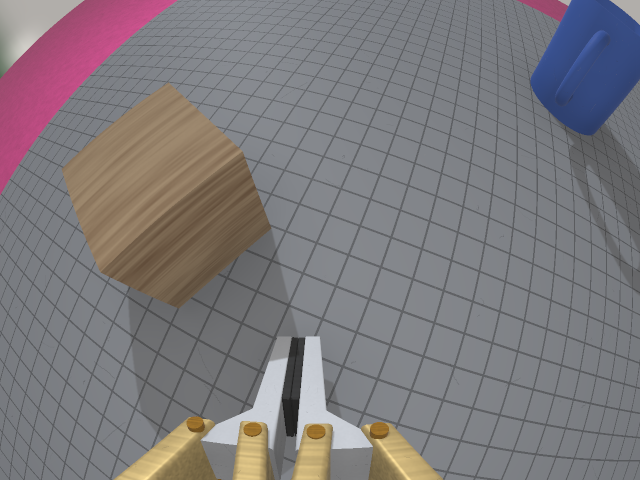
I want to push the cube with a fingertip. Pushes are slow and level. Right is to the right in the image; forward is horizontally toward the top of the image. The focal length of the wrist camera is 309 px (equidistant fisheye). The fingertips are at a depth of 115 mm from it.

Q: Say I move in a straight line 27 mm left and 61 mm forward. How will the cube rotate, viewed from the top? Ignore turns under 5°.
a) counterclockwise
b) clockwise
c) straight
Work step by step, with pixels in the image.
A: The push goes from (299, 356) to (243, 216).
In the image, it goes mostly up.
The center of mass is at (167, 199). Projected to the push's height, it's at (187, 221).
The push's line passes right of the center of mass.
Pushing up, right of the center of mass, turns it counterclockwise.
Answer: a
